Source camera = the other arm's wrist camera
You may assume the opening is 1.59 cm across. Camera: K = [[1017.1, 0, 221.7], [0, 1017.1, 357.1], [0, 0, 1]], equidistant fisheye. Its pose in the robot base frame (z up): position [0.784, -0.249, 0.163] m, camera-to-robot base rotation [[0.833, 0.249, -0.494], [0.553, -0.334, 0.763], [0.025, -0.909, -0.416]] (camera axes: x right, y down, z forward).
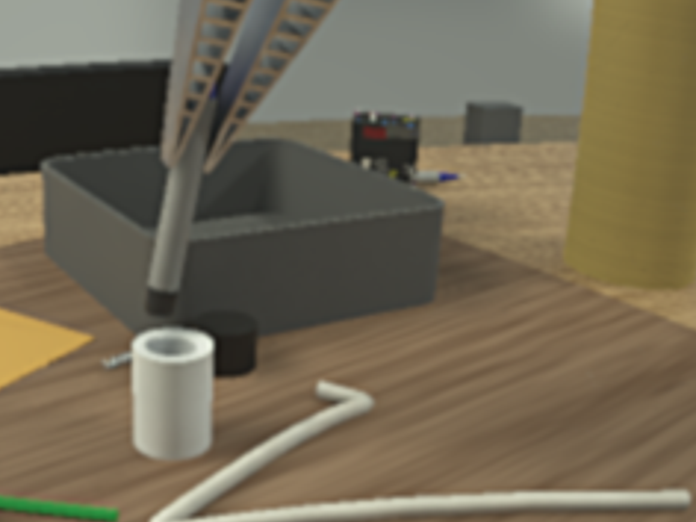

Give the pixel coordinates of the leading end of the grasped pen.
(158, 314)

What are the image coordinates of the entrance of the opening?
(172, 344)

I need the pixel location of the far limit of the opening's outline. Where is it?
(172, 334)

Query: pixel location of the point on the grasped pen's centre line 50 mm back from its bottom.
(188, 161)

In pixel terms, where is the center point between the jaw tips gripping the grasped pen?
(185, 164)

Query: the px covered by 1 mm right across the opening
3.2

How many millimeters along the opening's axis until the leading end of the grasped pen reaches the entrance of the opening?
5.6 mm

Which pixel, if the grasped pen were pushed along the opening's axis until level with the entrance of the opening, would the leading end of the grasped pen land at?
(157, 330)

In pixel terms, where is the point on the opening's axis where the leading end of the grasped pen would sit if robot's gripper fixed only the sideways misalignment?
(172, 328)

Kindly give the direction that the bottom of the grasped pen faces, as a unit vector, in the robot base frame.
[-0.09, -0.18, -0.98]

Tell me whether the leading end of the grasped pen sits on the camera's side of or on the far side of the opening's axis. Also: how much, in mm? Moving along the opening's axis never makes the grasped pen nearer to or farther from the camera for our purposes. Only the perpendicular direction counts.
Hard to tell from this view: somewhere between 4.0 mm to the far side and 14.0 mm to the far side. A closer look or another angle would help.

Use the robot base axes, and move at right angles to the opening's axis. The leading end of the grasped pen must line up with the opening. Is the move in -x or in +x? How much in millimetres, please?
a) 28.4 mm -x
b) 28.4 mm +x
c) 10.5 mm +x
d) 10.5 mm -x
c

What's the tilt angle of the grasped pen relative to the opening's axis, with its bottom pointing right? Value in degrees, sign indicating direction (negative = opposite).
-10

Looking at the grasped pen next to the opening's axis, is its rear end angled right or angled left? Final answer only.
Right

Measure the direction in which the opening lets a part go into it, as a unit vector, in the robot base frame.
[0.00, 0.00, -1.00]

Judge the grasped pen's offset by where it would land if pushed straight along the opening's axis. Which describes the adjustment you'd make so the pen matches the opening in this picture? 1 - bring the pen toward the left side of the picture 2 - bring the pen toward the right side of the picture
2

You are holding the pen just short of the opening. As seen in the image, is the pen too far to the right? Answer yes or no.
No

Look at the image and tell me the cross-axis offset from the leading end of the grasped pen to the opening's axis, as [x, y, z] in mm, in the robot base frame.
[10.5, -6.3, 0.0]

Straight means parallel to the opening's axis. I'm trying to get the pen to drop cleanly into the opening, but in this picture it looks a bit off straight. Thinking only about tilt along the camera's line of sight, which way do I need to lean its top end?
Toward the camera

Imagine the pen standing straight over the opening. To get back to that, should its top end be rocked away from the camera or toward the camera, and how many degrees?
Toward the camera, 5 degrees.
